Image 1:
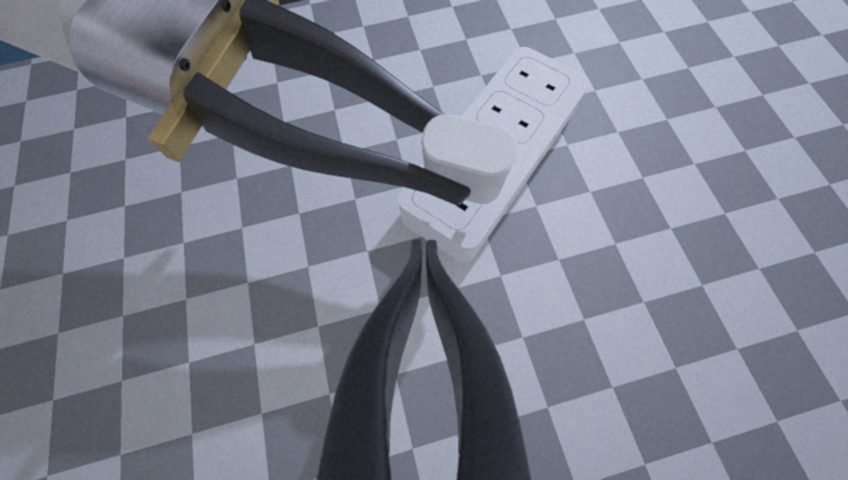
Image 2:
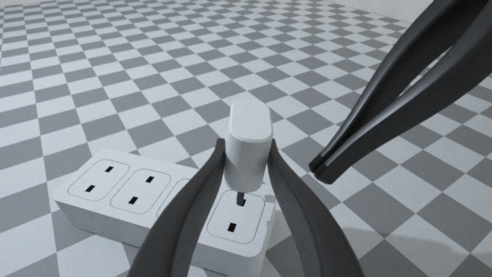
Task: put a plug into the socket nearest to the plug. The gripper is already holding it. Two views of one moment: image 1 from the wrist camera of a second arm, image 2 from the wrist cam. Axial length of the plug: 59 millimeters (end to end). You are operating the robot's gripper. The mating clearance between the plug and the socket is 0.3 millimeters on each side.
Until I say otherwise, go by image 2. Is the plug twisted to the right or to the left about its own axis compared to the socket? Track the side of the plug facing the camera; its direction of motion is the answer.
right
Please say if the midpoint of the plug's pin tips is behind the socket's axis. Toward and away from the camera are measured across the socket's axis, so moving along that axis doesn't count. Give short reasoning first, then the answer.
Image 2: tip at (239, 188), socket at (237, 214)
Image 1: tip at (461, 191), socket at (448, 197)
Let g be the gap along the axis, d the offset away from image 2's camera, and s the offset to the right in image 2
s ≈ 2.2 mm
In image 2 it looks 16.8 mm out along the axis: 0.6 g + 0.8 d - 0.01 s = 16.8
In image 1 it looks 7.7 mm across the axis (right is positive): 0.99 d - 0.17 s = 7.7
Solving: g = 17.2 mm, d = 8.2 mm
Answer: yes
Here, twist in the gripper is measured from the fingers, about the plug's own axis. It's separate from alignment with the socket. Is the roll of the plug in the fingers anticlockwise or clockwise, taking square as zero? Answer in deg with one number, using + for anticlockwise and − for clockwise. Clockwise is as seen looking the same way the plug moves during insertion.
0
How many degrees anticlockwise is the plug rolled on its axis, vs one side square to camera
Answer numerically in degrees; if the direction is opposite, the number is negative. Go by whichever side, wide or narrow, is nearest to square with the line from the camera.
6
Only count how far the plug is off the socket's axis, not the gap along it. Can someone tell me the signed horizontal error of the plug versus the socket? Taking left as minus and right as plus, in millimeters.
+2.2 mm
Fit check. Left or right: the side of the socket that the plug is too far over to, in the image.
Right
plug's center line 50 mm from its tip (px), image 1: (467, 152)
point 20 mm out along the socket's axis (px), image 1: (449, 182)
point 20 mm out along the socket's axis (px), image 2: (236, 195)
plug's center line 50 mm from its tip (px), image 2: (249, 130)
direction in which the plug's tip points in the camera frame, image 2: [-0.12, 0.79, 0.61]
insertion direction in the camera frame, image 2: [0.00, 0.79, 0.62]
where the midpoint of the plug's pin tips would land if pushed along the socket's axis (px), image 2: (240, 204)
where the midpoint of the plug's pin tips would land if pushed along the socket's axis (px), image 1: (459, 203)
